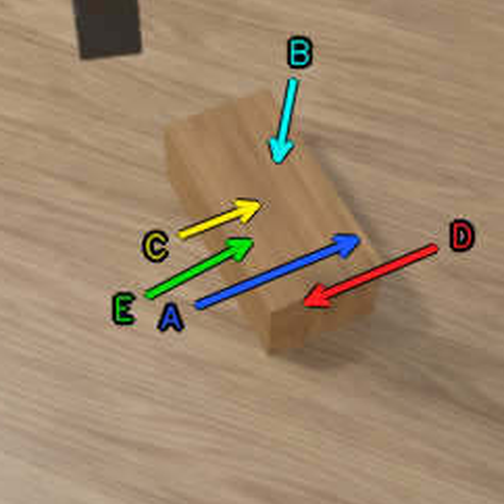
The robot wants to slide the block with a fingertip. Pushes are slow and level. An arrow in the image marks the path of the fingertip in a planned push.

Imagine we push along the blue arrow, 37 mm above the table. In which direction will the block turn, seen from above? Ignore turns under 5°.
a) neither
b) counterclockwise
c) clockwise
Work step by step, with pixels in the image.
The push goes from (198, 305) to (355, 240).
In the image, it goes mostly right.
The center of mass is at (268, 218). Projected to the push's height, it's at (269, 199).
The push's line passes below the center of mass.
Pushing right, below the center of mass, turns it counterclockwise.
Answer: b
